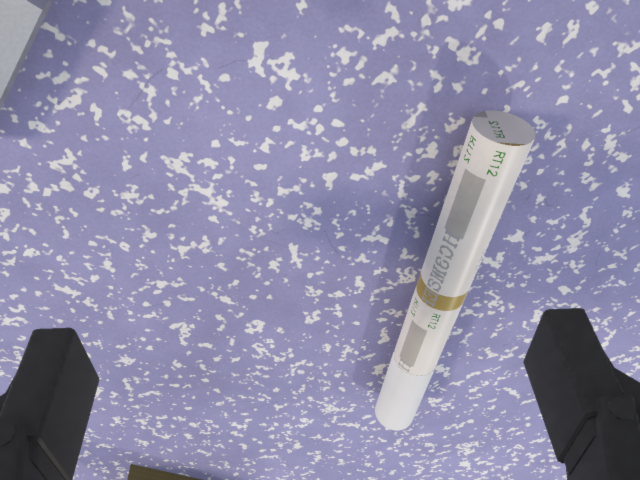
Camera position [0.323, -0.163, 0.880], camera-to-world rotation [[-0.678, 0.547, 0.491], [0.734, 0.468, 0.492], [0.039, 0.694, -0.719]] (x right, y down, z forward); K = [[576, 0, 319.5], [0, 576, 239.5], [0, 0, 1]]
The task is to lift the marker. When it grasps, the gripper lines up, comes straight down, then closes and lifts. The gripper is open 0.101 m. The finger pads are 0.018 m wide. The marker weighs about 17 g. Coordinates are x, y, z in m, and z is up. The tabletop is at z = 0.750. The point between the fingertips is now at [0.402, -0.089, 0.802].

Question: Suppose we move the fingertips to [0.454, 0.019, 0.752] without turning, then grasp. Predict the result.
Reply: It's held firmly, and lifts cleanly.

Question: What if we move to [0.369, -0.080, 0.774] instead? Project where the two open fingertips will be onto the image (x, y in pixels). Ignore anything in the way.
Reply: [215, 206] and [628, 192]

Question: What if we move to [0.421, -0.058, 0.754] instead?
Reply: [182, 292] and [487, 280]

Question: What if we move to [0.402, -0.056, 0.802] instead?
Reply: [207, 401] and [601, 385]

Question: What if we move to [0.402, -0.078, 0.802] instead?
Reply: [129, 370] and [555, 353]

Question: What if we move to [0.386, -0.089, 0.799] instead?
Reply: [128, 308] and [589, 290]

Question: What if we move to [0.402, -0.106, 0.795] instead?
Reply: [22, 297] and [478, 280]

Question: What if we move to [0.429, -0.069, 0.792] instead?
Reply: [116, 394] and [476, 379]
